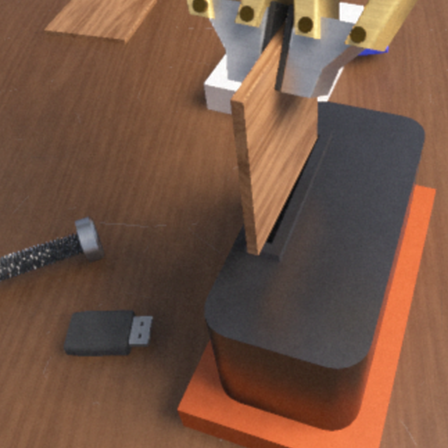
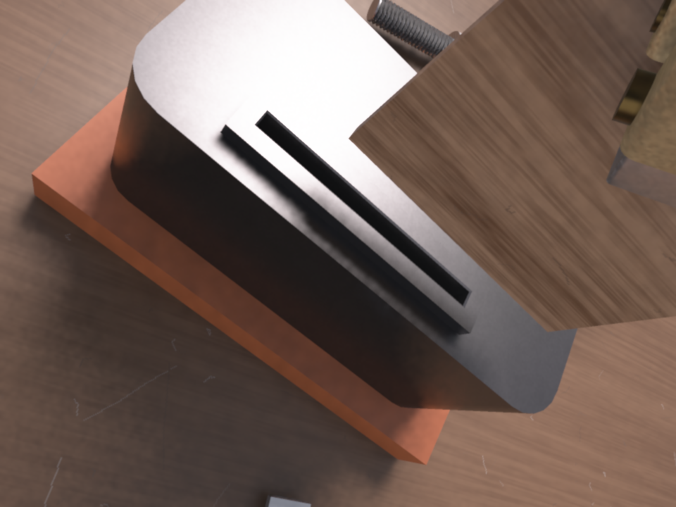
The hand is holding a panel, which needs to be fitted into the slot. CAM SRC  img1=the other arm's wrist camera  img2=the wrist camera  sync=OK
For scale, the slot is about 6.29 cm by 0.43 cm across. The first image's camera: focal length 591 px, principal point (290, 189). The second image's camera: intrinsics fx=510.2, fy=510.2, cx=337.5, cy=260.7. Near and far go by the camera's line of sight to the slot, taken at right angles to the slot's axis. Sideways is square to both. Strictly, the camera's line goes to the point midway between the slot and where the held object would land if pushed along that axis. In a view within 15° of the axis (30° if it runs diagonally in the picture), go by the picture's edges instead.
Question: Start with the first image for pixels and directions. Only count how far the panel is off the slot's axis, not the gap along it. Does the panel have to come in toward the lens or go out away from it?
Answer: out
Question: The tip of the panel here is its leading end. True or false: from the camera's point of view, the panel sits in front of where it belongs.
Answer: True
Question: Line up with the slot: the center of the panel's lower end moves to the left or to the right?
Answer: Right
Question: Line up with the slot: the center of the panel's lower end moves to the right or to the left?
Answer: Right
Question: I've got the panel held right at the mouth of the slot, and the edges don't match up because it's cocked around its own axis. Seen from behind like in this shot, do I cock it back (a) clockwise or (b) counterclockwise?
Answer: b
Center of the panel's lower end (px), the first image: (285, 190)
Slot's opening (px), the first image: (292, 183)
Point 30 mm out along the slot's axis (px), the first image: (291, 127)
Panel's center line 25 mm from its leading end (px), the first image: (283, 141)
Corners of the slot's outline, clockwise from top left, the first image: (309, 132), (319, 134), (271, 243), (260, 240)
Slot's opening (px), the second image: (371, 214)
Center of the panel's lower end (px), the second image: (457, 235)
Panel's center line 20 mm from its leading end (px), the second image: (531, 206)
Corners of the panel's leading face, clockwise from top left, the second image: (356, 127), (551, 318), (546, 332), (347, 138)
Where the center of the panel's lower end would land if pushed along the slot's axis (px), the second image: (423, 248)
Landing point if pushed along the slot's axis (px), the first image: (286, 211)
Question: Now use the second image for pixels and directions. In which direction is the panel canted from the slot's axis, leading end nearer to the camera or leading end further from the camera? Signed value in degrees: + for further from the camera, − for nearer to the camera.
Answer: 0
